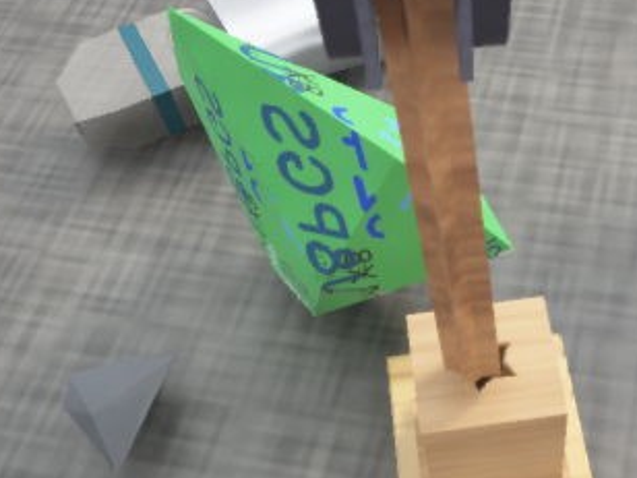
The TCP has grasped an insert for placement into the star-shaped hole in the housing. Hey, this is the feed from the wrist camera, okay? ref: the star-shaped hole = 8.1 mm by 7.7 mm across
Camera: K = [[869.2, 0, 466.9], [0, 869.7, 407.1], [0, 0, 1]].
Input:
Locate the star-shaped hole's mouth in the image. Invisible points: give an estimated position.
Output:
x=484, y=362

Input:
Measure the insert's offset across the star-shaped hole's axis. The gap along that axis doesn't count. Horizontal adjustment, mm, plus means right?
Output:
1 mm

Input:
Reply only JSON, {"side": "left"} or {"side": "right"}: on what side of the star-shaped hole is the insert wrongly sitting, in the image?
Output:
{"side": "left"}

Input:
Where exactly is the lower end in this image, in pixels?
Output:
x=475, y=366

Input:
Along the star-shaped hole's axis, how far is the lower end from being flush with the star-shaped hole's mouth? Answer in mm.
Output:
1 mm

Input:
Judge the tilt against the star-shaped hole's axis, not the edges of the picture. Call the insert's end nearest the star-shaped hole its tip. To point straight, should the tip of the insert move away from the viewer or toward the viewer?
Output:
away

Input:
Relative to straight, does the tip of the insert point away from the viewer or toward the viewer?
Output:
toward

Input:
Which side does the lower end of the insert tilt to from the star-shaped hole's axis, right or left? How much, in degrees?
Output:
right, 2°

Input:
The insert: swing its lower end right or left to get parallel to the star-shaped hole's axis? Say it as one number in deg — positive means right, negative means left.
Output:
-2

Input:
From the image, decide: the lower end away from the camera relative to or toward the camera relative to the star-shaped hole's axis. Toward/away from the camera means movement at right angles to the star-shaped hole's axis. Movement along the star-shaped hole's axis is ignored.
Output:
toward

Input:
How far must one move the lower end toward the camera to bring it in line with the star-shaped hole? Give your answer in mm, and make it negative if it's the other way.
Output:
-1

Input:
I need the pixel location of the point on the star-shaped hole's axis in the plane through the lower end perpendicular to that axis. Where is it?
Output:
x=483, y=356

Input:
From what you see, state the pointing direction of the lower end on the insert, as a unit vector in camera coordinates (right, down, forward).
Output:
[0.11, 0.62, 0.78]

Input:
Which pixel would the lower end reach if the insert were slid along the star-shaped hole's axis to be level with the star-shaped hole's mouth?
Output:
x=475, y=371
